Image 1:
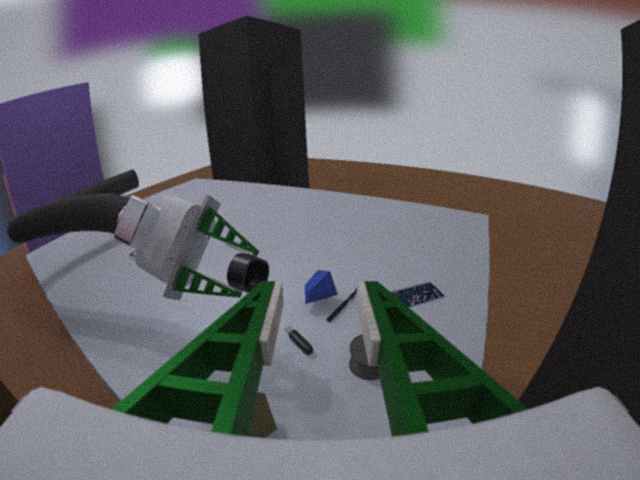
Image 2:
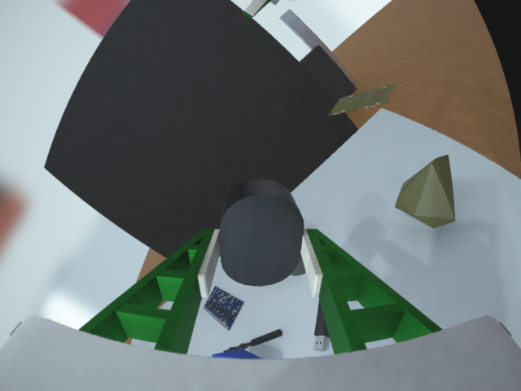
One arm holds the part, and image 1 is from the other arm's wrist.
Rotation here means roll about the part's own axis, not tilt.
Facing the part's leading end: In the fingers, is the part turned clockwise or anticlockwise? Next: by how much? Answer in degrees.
3° anticlockwise

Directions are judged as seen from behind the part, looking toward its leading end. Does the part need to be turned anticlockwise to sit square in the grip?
yes
